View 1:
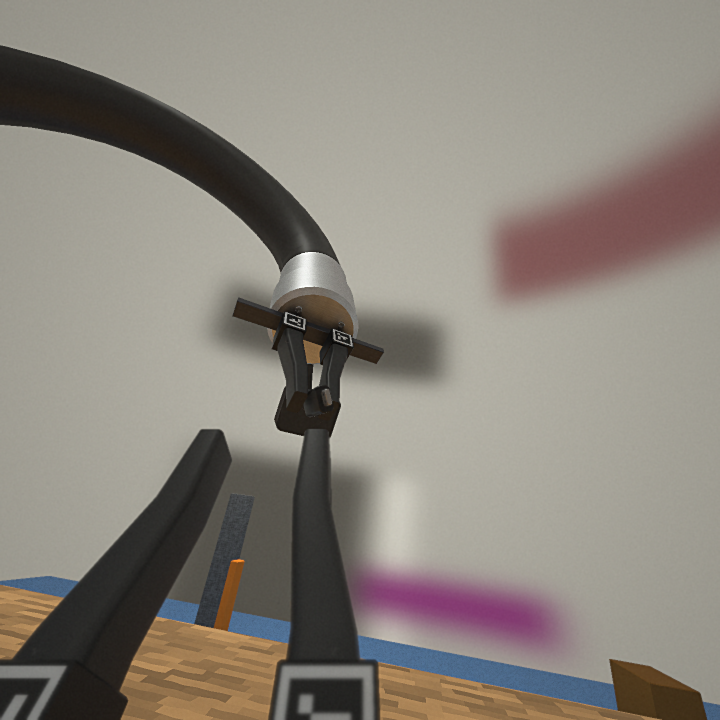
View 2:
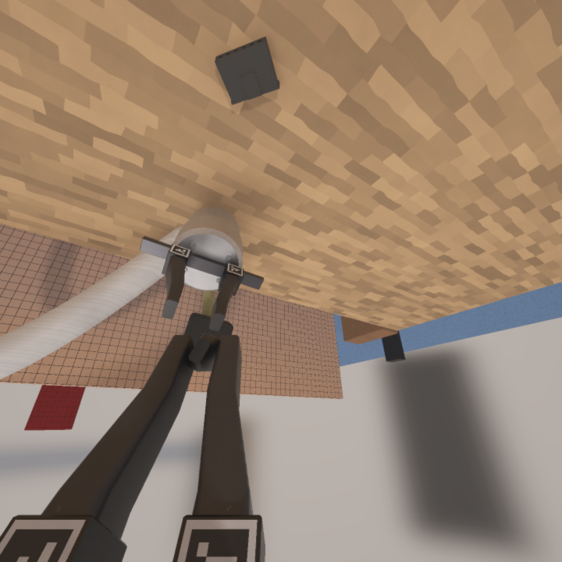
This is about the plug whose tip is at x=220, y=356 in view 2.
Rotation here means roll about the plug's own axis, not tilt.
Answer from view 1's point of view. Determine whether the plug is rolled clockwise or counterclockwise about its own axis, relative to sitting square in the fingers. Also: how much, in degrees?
26.9° counterclockwise
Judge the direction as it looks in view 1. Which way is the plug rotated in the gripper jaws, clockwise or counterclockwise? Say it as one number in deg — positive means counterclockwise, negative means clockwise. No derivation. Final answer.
26.9
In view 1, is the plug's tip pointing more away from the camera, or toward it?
Toward
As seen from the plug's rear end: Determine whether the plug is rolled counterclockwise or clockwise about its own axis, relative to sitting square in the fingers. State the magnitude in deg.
26.9° clockwise
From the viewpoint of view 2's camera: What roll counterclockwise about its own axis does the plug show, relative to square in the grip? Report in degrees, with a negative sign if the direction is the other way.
-26.9
